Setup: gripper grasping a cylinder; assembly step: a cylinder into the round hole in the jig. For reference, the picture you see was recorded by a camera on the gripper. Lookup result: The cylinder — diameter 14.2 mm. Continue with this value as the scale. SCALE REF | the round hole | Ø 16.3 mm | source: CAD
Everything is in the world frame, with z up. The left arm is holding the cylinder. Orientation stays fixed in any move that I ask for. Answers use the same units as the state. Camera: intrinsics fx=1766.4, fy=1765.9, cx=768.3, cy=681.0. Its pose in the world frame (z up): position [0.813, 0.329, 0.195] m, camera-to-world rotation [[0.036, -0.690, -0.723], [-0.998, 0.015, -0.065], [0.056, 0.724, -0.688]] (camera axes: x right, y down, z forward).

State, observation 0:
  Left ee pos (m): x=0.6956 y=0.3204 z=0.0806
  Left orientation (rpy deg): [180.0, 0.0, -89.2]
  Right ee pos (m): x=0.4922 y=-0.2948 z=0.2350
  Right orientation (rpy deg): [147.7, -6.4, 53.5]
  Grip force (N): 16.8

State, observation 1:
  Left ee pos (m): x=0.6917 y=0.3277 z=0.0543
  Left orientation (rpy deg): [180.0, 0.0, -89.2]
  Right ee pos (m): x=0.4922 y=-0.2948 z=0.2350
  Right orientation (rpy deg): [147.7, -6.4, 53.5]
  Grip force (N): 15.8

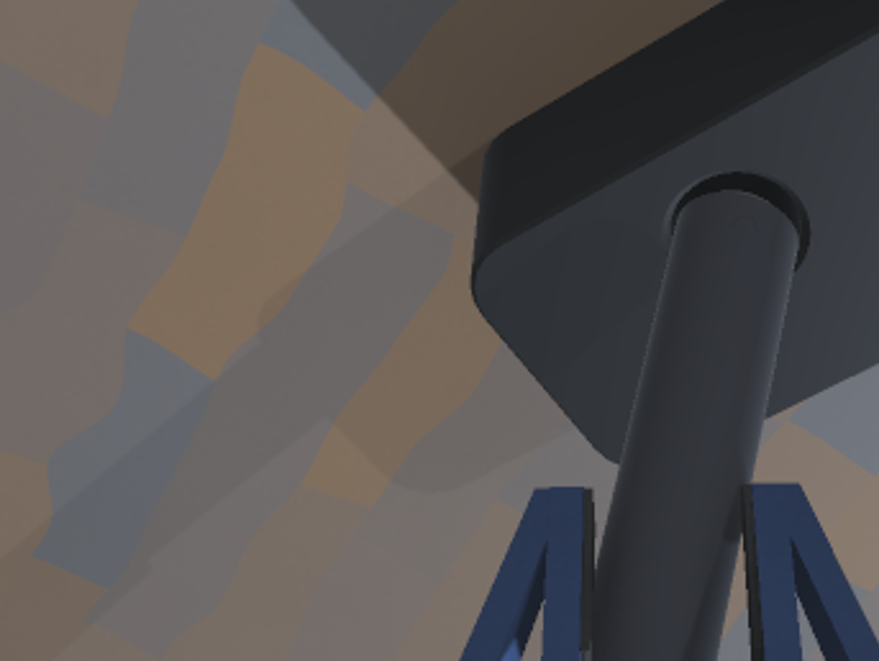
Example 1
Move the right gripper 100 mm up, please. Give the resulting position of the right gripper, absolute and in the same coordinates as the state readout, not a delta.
x=0.4922 y=-0.2948 z=0.3350
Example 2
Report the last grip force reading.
15.8 N
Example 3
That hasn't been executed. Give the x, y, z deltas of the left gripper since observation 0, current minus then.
x=-0.0039 y=0.0073 z=-0.0263
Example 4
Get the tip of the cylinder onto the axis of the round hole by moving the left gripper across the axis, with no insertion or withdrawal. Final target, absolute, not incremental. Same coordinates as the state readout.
x=0.6837 y=0.3276 z=0.0543
